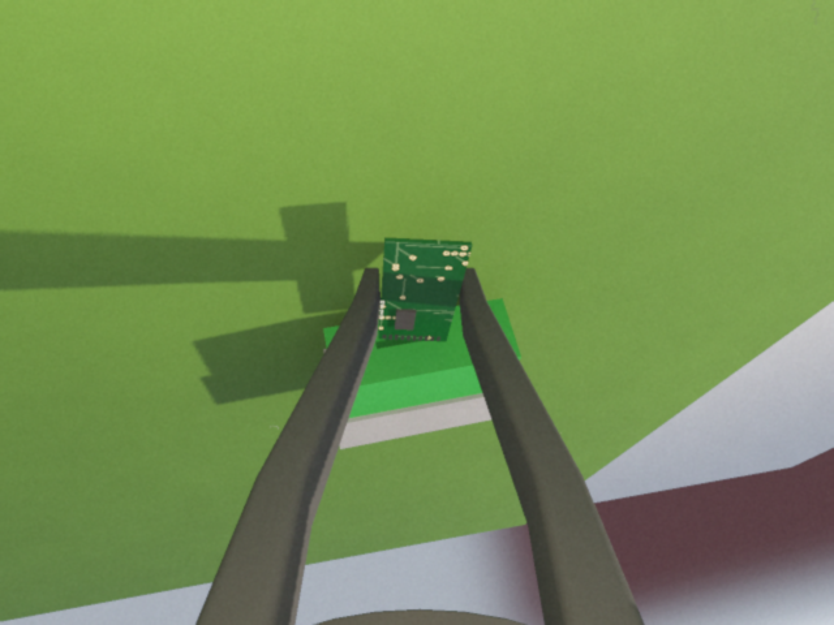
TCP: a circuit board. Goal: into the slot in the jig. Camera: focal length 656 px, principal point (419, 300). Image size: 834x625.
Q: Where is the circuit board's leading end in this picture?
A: (412, 338)

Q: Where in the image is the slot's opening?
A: (411, 338)

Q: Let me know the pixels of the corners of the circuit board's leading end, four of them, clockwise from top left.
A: (378, 335), (446, 337), (446, 342), (378, 339)

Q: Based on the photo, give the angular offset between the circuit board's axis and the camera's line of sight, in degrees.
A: 26°

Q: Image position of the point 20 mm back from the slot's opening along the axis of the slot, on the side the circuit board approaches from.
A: (413, 310)

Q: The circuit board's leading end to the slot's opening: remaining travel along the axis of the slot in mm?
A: 3.1 mm

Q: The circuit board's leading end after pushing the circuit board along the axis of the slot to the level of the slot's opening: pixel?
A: (412, 342)

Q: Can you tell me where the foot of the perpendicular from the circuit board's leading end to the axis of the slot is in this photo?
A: (411, 334)

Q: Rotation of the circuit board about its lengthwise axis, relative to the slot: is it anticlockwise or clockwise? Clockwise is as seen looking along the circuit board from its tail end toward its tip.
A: Clockwise

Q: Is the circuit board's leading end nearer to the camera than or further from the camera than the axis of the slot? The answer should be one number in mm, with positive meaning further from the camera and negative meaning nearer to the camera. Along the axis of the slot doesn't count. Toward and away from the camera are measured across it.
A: -1.4

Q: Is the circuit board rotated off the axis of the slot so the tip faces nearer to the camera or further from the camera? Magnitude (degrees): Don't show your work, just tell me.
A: Further, 1°

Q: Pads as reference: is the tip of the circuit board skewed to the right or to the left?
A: Left

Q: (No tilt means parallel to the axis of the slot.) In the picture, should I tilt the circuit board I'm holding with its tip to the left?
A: No

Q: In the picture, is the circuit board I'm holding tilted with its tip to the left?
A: Yes
